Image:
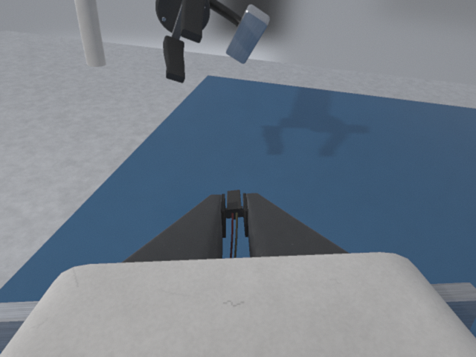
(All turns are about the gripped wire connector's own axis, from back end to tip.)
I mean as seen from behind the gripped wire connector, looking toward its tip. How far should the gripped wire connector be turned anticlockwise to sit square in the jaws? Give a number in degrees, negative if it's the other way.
-5
